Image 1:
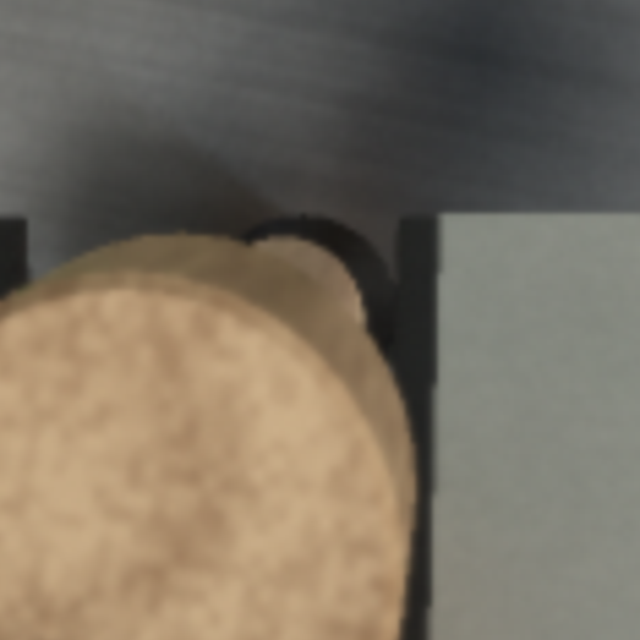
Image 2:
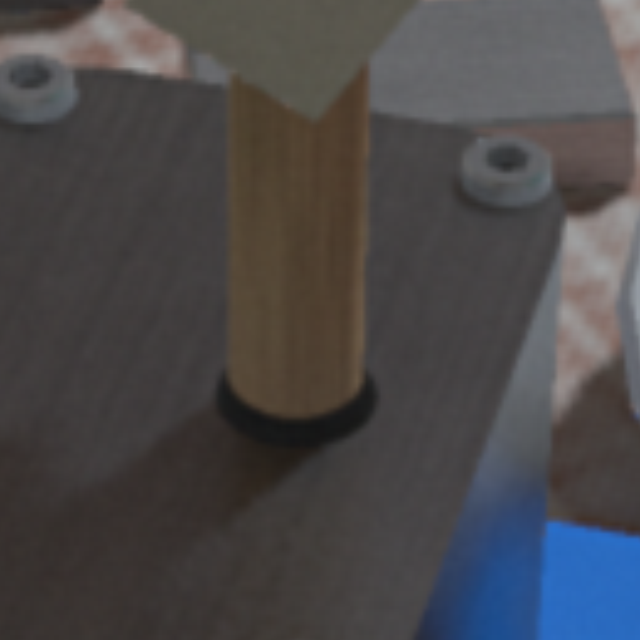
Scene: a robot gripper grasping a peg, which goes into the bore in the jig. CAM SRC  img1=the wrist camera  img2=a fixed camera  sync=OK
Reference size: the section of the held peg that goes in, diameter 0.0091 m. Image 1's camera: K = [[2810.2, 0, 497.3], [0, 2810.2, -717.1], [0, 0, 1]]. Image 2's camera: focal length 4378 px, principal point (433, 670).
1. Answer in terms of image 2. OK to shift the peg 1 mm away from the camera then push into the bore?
Yes. It's already straight, so go ahead.
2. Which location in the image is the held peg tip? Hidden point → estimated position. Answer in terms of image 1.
(282, 322)
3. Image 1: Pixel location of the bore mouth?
(300, 319)
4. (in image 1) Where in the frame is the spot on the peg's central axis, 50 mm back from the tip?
(195, 454)
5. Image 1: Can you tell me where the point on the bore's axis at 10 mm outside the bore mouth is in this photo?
(288, 338)
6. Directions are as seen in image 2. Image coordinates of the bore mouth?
(296, 395)
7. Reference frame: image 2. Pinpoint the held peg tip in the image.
(295, 387)
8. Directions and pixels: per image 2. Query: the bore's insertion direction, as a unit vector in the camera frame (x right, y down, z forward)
[-0.03, 0.73, 0.68]
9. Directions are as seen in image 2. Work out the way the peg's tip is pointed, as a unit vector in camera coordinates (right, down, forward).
[-0.03, 0.73, 0.68]
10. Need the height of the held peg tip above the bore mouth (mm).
1 mm
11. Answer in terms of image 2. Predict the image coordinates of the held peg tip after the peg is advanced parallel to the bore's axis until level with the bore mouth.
(295, 404)
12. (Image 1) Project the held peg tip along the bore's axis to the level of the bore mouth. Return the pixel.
(284, 319)
